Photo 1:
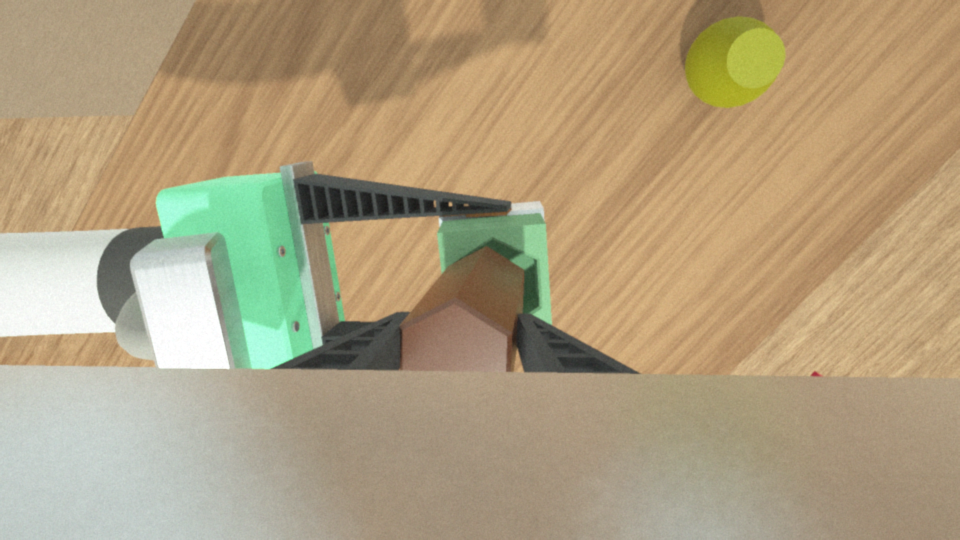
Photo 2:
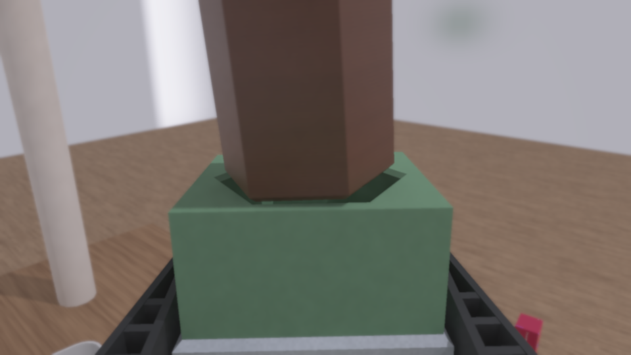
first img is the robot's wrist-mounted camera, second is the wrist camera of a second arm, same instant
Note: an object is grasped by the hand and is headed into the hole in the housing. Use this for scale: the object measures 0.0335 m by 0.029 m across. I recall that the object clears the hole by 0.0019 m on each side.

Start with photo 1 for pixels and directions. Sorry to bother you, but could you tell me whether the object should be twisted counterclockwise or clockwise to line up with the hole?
Counterclockwise
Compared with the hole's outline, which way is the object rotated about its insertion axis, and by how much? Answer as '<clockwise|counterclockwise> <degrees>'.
clockwise 6
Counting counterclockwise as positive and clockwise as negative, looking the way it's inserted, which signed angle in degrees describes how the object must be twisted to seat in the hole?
6°
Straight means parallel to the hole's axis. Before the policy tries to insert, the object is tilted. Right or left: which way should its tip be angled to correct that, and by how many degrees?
Left, 5 degrees
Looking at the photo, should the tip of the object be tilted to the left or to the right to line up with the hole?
To the left.
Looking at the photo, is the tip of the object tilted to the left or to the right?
To the right.
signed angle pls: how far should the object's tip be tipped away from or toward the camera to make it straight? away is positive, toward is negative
-3°
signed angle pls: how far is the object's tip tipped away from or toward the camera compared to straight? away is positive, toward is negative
+3°
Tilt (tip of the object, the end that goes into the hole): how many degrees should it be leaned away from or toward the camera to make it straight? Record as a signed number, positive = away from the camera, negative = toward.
-3°
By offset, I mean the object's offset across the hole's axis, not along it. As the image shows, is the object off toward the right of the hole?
No
